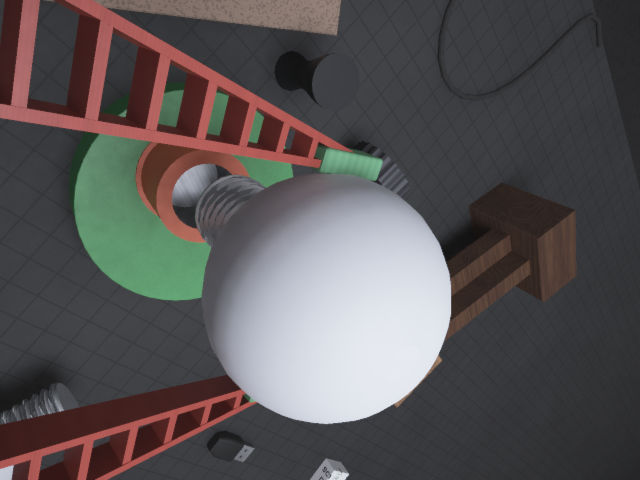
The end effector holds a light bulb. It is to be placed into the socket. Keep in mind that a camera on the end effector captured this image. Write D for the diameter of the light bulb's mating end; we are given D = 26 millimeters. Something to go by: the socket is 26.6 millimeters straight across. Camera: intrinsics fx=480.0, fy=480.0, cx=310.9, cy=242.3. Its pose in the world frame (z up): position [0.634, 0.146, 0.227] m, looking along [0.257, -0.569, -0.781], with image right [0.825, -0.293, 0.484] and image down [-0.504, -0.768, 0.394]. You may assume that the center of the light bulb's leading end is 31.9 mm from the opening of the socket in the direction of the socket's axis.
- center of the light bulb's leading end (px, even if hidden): [231, 211]
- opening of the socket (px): [206, 197]
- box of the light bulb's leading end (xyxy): [196, 176, 264, 244]
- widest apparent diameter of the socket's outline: 69 px
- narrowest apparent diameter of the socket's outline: 63 px
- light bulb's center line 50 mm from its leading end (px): [306, 277]
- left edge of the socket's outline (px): [172, 203]
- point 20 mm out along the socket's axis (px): [224, 215]
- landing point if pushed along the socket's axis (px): [201, 182]
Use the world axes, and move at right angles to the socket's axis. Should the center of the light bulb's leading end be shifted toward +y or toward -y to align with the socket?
-y
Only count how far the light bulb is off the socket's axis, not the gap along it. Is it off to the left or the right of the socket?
left
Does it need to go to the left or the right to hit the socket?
right
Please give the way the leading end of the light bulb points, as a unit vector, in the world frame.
[-0.02, -0.01, -1.00]
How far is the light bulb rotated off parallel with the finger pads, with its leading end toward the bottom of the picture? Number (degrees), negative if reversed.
1
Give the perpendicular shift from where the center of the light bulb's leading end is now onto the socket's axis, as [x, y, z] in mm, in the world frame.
[-1.0, -6.4, 0.0]
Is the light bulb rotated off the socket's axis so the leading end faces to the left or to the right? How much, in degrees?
left, 1°
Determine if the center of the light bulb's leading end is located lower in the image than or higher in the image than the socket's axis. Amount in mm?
higher, 6.4 mm
